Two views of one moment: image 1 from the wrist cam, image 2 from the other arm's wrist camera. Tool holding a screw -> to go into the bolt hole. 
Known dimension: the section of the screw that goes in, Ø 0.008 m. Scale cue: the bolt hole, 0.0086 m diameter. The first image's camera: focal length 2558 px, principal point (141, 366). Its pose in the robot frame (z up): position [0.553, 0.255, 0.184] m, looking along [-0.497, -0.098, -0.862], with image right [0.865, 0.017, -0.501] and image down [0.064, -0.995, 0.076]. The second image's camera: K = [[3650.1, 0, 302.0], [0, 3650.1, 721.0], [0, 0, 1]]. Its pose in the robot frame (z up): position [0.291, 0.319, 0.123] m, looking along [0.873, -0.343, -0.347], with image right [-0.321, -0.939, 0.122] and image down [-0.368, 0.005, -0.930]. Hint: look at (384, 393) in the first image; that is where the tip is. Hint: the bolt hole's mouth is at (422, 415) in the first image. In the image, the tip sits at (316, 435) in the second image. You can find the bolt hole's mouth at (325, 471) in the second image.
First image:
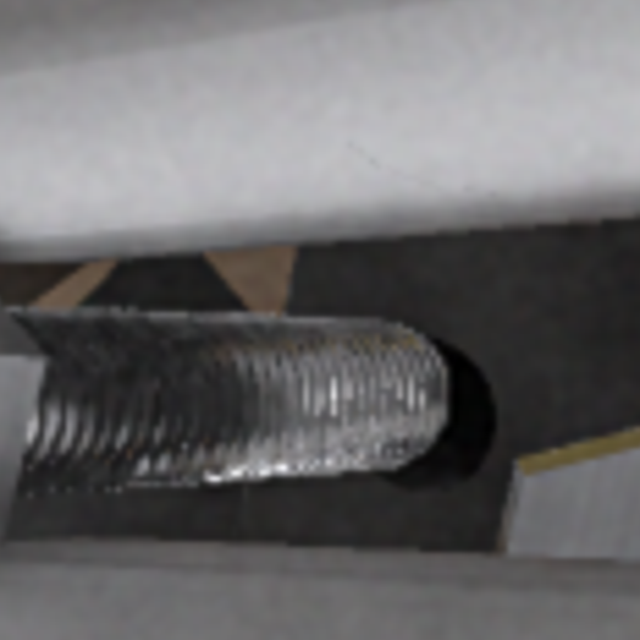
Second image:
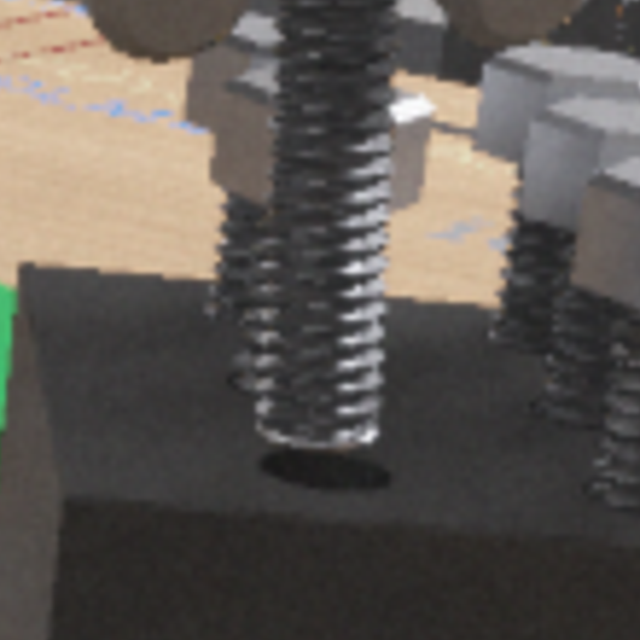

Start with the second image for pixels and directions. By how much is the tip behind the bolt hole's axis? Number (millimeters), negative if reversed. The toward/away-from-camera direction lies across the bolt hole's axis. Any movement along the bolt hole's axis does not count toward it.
-1.5
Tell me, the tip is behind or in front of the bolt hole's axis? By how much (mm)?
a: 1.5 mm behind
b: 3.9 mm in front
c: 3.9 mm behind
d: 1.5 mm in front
d
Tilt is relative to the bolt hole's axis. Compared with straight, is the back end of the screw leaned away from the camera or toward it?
Toward the camera
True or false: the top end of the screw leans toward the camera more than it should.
True
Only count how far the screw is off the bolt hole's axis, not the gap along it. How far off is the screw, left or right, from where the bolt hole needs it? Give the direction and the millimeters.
0.9 mm left
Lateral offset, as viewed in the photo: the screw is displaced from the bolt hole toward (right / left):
Left
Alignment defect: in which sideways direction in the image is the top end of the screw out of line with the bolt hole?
Left
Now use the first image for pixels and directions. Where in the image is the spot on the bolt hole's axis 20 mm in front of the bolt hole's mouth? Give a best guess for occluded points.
(250, 454)
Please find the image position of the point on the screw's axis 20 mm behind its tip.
(205, 397)
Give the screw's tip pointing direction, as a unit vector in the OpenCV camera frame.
[0.50, 0.00, 0.87]
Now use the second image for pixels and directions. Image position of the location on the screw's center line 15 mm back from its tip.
(328, 199)
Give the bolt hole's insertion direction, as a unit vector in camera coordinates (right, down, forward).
[-0.12, 0.93, 0.35]
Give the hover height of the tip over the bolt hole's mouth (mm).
2.7
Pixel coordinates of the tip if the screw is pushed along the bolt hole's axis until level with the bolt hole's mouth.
(310, 475)
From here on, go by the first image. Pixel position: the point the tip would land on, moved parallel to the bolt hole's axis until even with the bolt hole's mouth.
(405, 389)
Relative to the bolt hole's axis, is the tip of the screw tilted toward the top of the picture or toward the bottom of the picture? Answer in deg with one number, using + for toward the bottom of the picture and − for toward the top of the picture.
4
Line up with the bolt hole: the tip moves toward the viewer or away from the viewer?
toward
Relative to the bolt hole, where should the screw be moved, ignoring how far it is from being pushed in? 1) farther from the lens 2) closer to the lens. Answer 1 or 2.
2
